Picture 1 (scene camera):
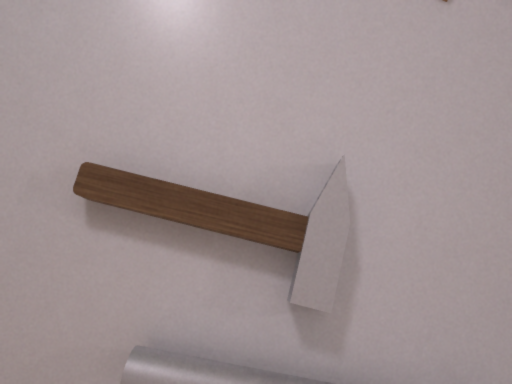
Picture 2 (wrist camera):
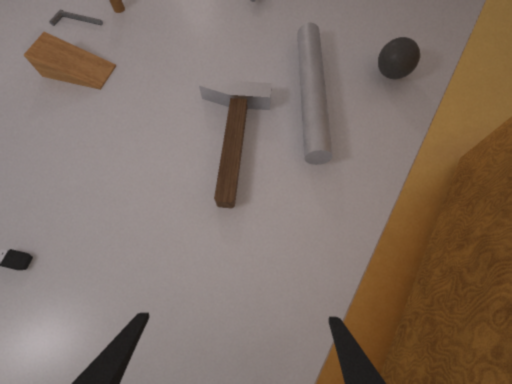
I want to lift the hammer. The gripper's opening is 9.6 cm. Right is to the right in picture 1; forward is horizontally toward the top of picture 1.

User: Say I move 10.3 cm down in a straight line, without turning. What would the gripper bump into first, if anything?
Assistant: Nothing
